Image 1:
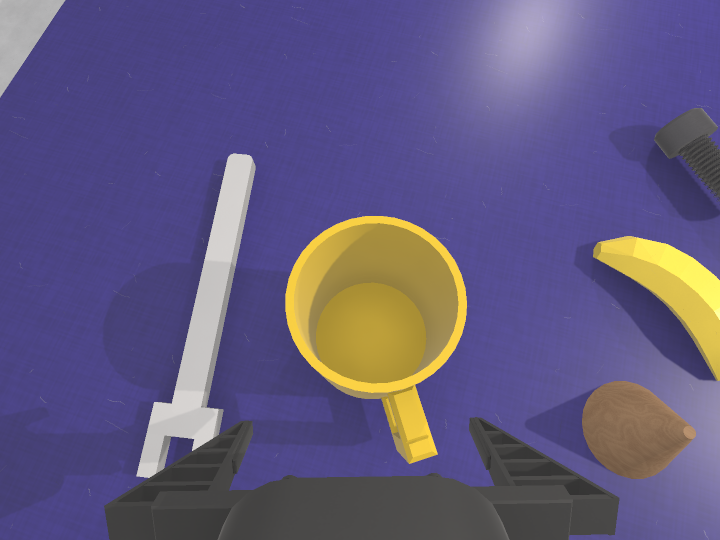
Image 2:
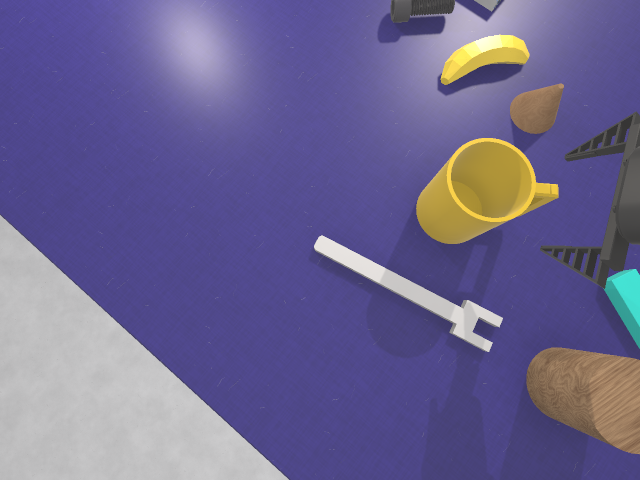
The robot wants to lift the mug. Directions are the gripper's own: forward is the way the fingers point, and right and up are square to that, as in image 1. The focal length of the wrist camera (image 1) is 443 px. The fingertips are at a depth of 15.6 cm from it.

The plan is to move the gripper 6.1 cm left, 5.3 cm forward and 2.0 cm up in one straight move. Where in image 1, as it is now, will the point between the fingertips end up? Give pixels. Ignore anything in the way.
(225, 324)

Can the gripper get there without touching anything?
No.
